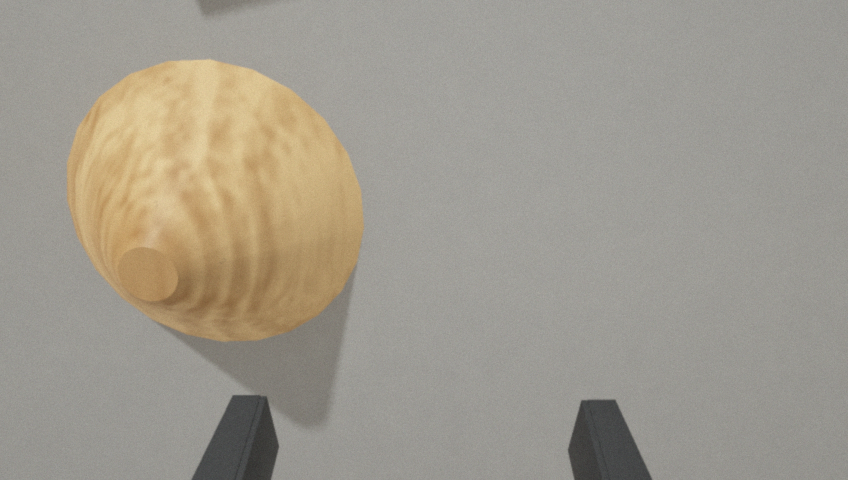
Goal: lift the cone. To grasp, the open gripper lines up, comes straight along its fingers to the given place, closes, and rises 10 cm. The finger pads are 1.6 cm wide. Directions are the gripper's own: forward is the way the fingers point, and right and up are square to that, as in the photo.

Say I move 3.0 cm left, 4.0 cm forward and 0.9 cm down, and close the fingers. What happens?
A finger hits the cone on the way in.

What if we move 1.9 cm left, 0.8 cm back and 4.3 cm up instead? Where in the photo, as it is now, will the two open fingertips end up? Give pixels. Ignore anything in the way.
[65, 271] and [496, 276]

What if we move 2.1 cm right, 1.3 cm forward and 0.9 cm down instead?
[387, 398] and [649, 401]
